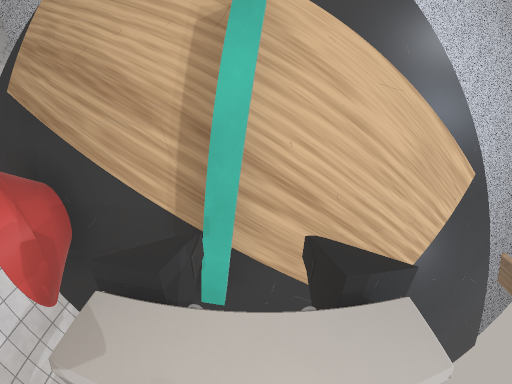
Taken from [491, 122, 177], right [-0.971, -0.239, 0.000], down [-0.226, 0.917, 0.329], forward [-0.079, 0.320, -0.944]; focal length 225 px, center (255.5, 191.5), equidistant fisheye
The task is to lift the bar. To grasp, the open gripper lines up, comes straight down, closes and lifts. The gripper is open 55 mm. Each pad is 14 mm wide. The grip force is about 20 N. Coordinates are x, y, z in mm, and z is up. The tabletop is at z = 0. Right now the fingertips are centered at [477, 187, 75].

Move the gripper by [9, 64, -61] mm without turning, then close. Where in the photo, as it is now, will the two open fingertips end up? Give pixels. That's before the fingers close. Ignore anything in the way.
[198, 262] and [257, 264]

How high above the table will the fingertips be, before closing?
13 mm

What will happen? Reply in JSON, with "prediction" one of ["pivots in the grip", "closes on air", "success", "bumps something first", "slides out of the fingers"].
{"prediction": "success"}

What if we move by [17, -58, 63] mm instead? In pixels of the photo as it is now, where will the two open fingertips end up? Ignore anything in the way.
[103, 156] and [372, 159]

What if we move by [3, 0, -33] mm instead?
[208, 217] and [289, 219]
